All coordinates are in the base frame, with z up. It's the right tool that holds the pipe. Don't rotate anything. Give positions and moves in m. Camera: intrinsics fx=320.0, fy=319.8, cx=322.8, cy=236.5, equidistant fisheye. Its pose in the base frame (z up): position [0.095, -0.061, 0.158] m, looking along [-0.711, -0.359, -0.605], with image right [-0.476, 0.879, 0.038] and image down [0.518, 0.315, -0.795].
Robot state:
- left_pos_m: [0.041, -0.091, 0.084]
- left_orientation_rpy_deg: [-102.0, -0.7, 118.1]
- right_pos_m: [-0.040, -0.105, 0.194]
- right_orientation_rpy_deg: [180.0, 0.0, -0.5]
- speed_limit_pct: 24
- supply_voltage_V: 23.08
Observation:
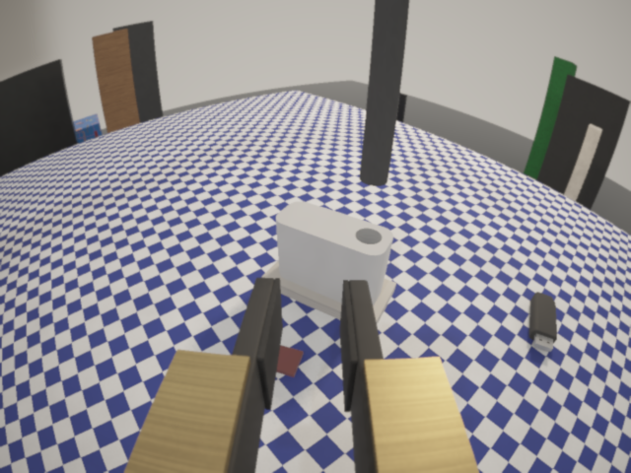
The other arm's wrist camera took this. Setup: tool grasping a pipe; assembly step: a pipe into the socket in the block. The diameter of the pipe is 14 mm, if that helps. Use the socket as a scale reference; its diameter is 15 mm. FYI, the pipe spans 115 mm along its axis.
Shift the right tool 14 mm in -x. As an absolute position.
[-0.054, -0.105, 0.194]
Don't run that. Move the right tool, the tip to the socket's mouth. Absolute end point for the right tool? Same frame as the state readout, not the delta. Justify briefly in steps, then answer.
Now at [-0.040, -0.105, 0.194]
Move by [-0.003, 0.001, -0.036]
x: -0.040 - 0.003 = -0.043
y: -0.105 + 0.001 = -0.104
z: 0.194 - 0.036 = 0.158
Answer: [-0.043, -0.104, 0.158]
